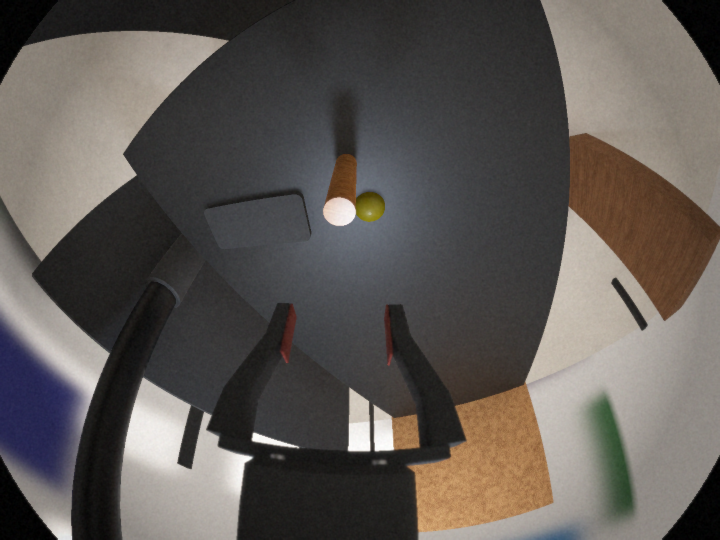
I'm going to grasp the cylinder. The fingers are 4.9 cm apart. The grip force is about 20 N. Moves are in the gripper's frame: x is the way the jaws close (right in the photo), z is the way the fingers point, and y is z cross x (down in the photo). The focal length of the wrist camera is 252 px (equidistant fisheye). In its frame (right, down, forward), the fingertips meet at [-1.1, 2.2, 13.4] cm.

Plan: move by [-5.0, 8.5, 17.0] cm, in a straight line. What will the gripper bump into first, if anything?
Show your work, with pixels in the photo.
Path of the gripper's tip: [339, 311] to [311, 246]
Height above the table: 19.8 cm to 2.8 cm
Nothing is in the way.
Answer: Nothing
